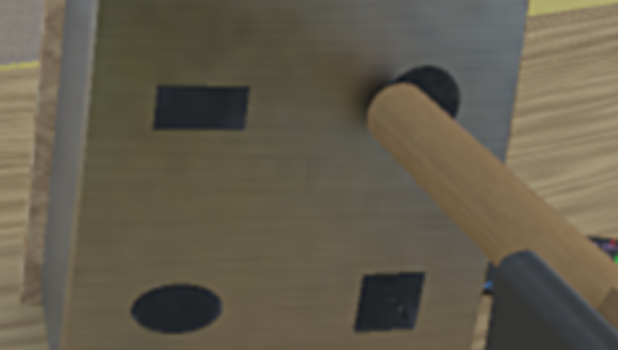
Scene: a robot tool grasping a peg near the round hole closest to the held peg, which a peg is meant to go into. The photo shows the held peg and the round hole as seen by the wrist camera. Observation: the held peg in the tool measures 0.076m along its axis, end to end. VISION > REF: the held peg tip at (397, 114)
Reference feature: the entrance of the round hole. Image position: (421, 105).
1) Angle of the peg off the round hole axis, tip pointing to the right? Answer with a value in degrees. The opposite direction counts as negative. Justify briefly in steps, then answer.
Tip at (397, 114)
50 mm back along its center line: (581, 292)
If it were straight, that would be at (567, 294)
The difference has a component of 14.5 px to the right
At about 9.94 px/mm, that's 14.5 / 9.94 = 1.5 mm
Its back end leans asin(1.5 / 50) = 2° that way, so its tip points to the left
=> -2
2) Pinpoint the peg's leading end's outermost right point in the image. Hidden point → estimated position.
(427, 111)
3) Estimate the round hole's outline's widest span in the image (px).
86
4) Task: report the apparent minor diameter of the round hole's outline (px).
72
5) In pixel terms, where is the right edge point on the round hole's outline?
(460, 102)
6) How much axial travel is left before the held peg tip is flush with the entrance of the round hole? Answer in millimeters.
2.8 mm
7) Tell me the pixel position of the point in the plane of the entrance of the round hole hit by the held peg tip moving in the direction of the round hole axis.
(390, 107)
